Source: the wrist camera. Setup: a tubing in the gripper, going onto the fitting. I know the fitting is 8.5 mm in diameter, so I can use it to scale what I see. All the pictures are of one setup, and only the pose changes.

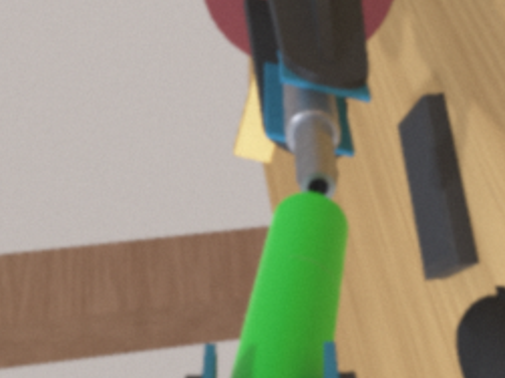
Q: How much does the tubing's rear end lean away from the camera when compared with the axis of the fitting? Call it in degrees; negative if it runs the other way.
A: +0.5

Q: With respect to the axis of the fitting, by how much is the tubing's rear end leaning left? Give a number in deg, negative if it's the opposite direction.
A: +9.7

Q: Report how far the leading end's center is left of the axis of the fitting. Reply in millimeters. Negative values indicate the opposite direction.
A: +2

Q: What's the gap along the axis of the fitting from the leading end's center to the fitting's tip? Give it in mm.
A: 11 mm

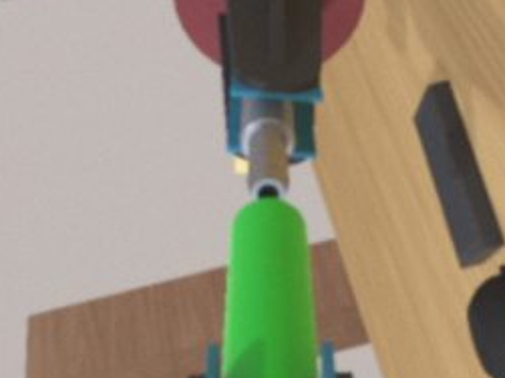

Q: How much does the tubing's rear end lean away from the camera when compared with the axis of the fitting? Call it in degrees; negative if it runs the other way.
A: 0.0

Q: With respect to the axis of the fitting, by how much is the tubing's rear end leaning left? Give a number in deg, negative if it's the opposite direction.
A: 0.0

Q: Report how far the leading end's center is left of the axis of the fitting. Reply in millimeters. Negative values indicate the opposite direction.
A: 0

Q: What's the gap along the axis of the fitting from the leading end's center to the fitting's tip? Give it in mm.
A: 12 mm

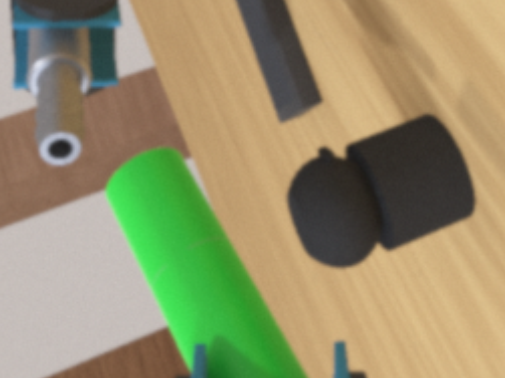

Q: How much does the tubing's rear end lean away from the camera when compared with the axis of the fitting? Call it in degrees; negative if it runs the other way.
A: +16.5

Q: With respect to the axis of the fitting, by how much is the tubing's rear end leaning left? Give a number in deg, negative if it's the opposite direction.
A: -18.5

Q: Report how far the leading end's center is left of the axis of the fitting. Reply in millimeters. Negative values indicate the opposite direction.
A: -13

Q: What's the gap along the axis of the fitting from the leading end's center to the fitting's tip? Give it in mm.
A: 7 mm

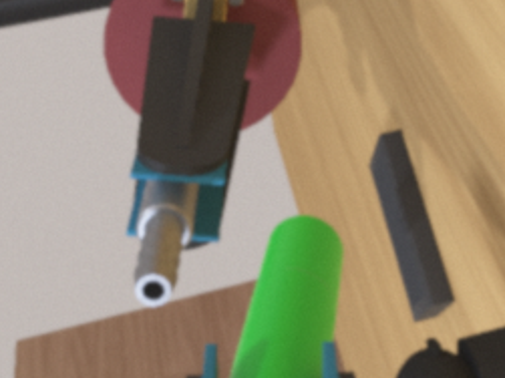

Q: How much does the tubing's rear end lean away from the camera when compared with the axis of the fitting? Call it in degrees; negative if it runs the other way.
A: -3.6

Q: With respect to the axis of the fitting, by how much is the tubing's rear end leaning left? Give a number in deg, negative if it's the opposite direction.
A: +8.9

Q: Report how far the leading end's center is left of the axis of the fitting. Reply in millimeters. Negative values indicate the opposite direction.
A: -28

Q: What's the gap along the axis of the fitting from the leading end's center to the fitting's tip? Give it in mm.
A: 4 mm

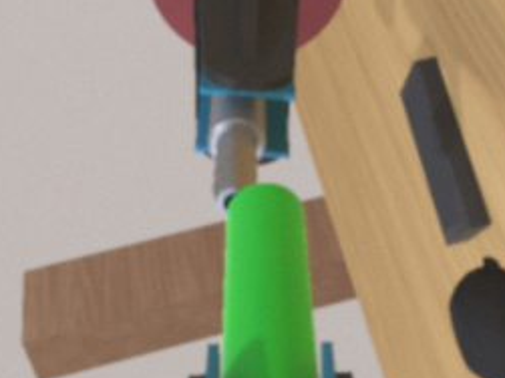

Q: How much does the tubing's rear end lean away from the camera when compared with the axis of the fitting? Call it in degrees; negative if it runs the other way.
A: +2.5

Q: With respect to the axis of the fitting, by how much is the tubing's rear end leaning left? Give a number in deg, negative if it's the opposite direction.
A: -0.5

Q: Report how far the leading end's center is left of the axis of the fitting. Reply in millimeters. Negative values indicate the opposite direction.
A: -6

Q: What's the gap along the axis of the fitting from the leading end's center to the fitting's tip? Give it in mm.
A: 3 mm

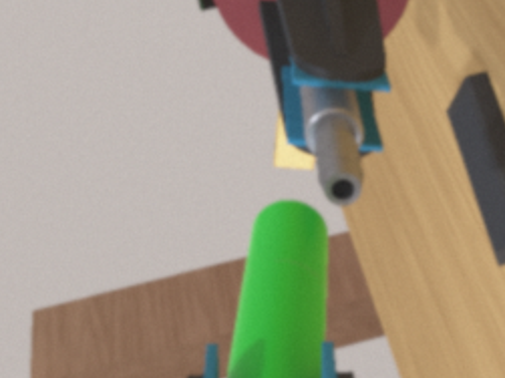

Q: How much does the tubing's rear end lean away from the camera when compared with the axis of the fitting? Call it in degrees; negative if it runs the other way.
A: -1.3

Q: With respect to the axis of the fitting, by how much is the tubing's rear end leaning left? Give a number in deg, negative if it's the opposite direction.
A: +4.9

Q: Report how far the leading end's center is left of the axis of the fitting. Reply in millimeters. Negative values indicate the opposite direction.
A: +10

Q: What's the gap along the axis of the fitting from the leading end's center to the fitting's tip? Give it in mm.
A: 1 mm

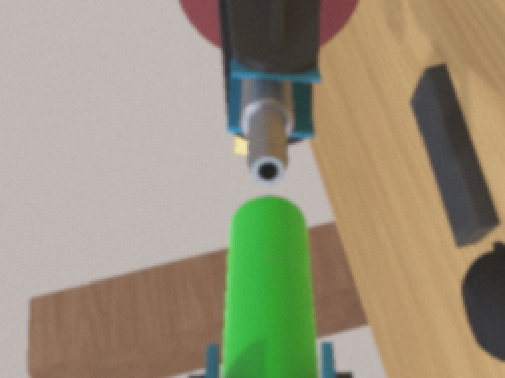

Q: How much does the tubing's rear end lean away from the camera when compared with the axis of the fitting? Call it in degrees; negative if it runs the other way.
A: 0.0

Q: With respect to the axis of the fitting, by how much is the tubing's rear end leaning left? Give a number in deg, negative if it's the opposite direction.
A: 0.0

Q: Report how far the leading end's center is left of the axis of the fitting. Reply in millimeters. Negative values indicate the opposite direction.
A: 0

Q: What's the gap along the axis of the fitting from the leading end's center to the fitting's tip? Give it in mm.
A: 19 mm

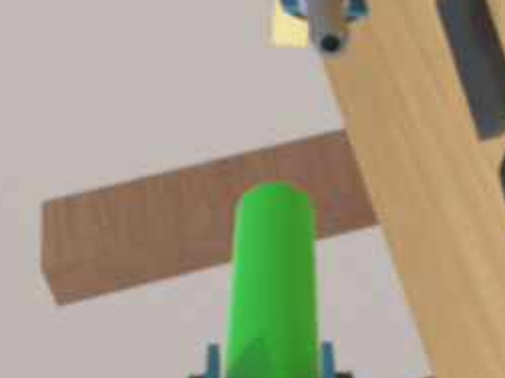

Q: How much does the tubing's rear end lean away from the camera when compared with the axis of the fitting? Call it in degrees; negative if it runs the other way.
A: -0.8

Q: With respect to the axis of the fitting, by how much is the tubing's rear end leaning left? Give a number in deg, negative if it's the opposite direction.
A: +1.5

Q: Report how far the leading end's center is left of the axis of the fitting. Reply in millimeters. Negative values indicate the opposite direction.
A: +13

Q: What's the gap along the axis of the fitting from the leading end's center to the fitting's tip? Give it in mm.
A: 28 mm
